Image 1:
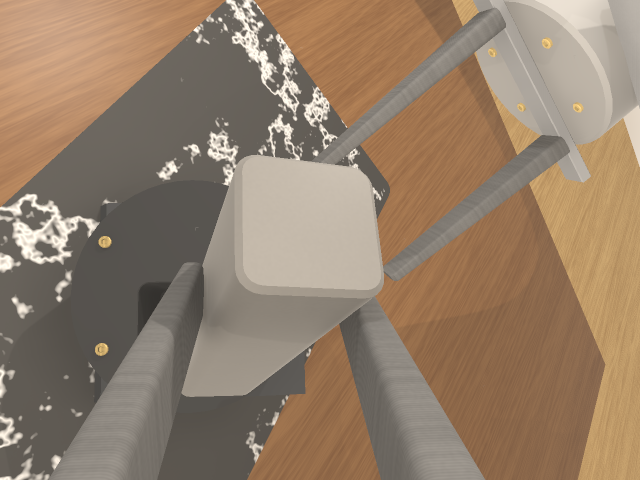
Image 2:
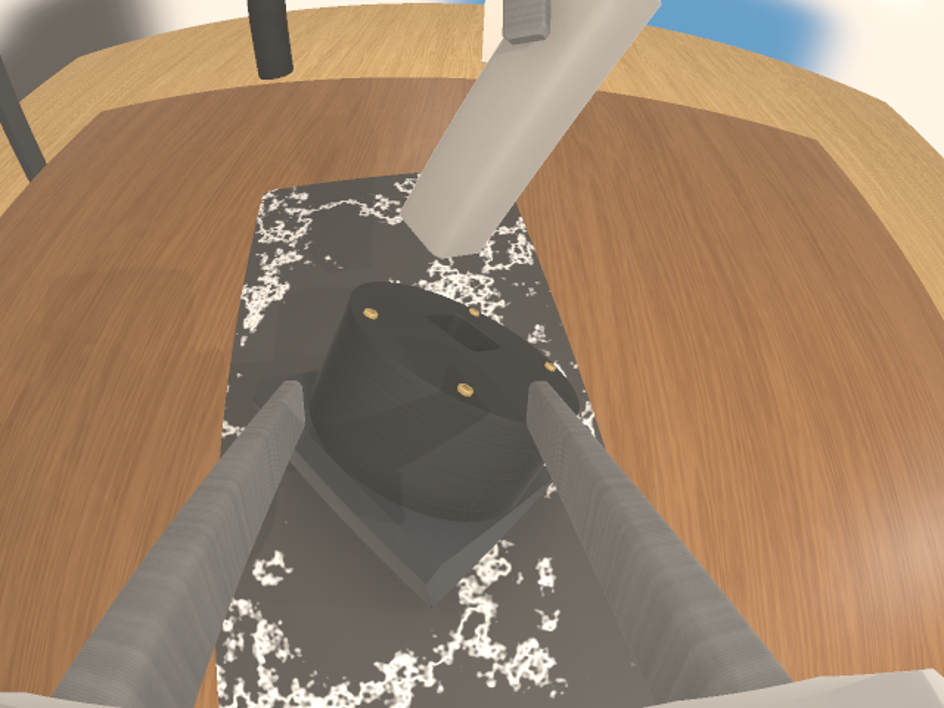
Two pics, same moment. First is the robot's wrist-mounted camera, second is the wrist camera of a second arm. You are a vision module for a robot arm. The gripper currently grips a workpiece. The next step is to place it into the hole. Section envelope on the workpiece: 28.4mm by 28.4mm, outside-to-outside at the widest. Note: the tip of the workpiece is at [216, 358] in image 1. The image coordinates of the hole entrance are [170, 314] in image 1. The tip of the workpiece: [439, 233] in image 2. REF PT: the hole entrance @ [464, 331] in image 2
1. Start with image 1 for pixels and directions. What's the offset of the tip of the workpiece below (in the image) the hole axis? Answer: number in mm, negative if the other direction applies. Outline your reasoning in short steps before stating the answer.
Leading end at [216, 358], hole at [170, 314]
Gap along the axis ≈ 35.8 mm
Pushed straight in, it lands at [224, 353]
Its miss has a component of 39.4 px down in the image
Scale that way ≈ 2.22 px/mm
Offset = 39.4 / 2.22 = 17.7 mm
Final answer: 17.7

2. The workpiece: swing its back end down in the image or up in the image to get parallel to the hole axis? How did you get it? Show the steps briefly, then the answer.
Leading end at [216, 358]
50 mm back along its center line: [240, 323]
If it were straight, that would be at [198, 370]
The difference has a component of 46.1 px up in the image
At about 3.42 px/mm, that's 46.1 / 3.42 = 13.5 mm
Its back end leans asin(13.5 / 50) = 16° that way, so its leading end points down in the image
Final answer: Down

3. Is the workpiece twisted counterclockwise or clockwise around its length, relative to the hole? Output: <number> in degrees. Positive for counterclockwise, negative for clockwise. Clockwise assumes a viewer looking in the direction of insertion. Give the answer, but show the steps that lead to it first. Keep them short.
Across its leading end, its midline runs from [181, 358] to [249, 358]
Matched to the hole, that would run from [181, 359] to [249, 357]
So it's rolled about 1° clockwise
Final answer: -1

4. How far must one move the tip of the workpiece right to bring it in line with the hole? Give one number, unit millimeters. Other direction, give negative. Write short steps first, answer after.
Leading end at [216, 358], hole at [170, 314]
Gap along the axis ≈ 35.8 mm
Pushed straight in, it lands at [224, 353]
Its miss has a component of 55.7 px right
Scale that way ≈ 2.22 px/mm
Offset = 55.7 / 2.22 = 25.1 mm
Final answer: -25.1

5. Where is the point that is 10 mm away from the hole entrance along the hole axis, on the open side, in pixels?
[165, 313]

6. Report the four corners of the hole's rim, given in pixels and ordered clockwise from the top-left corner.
[138, 283], [202, 281], [202, 345], [137, 347]

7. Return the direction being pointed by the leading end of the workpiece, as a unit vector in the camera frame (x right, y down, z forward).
[-0.32, 0.41, 0.85]

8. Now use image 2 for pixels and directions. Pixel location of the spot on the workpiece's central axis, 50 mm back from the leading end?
[505, 131]

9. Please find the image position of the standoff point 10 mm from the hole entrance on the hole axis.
[474, 312]

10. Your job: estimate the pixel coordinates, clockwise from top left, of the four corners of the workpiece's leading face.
[398, 214], [442, 211], [479, 252], [435, 259]

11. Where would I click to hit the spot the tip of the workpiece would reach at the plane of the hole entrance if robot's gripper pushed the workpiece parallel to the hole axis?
[402, 309]
